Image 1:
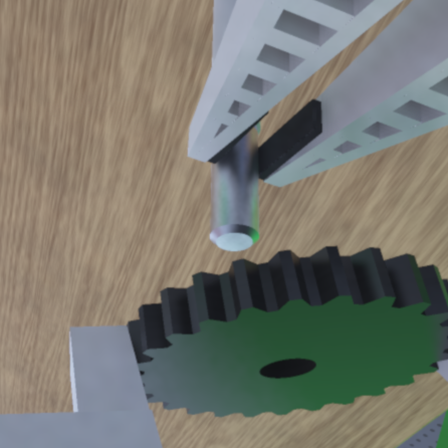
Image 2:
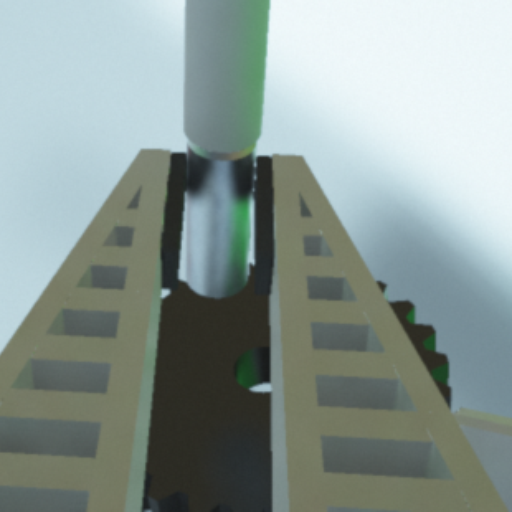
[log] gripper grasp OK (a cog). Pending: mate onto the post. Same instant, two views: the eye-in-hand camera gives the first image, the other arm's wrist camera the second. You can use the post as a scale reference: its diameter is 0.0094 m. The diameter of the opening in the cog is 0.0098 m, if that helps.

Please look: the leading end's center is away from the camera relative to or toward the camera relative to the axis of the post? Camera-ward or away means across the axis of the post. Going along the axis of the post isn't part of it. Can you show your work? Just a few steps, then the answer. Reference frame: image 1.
Image 1: leading end at (278, 326), post at (234, 242)
Image 2: leading end at (264, 368), post at (216, 280)
Let g be the gap along the axis, d the offset away from image 1's camera, and s the offset to the right in image 1
s ≈ 7.9 mm
In image 1 it looks 15.6 mm out along the axis: 0.86 g + 0.51 d - 0.02 s = 15.6
In image 2 it looks 13.3 mm out along the axis: 0.71 g - 0.58 d + 0.39 s = 13.3
Solving: g = 16.7 mm, d = 2.8 mm
=> Away
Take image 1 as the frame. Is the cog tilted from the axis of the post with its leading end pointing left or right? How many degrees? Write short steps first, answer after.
Leading end at (278, 326)
10 mm back along its center line: (289, 377)
If it were straight, that would be at (279, 377)
The difference has a component of 9.7 px right
At about 5.95 px/mm, that's 9.7 / 5.95 = 1.6 mm
Its back end leans asin(1.6 / 10) = 9° that way, so its leading end points left
=> Left, 9°
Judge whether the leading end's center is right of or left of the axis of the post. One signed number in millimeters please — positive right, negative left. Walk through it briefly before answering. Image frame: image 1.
Leading end at (278, 326), post at (234, 242)
Gap along the axis ≈ 16.6 mm
Pushed straight on, it lands at (276, 248)
Its miss has a component of 42.3 px right
Scale that way ≈ 5.34 px/mm
Offset = 42.3 / 5.34 = 7.9 mm
=> +7.9
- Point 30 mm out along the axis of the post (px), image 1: (233, 388)
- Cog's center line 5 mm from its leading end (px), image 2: (266, 391)
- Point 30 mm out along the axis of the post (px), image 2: (211, 409)
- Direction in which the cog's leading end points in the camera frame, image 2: [-0.13, -0.87, -0.48]
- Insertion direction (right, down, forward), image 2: [0.00, -0.83, -0.56]
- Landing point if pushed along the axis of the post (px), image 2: (270, 293)
